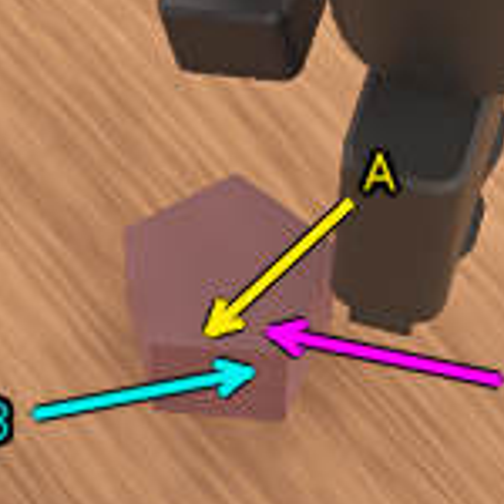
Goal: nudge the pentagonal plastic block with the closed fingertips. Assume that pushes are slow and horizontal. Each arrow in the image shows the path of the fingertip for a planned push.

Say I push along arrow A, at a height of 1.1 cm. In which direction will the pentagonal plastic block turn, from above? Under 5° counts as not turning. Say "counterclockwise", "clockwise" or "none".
none
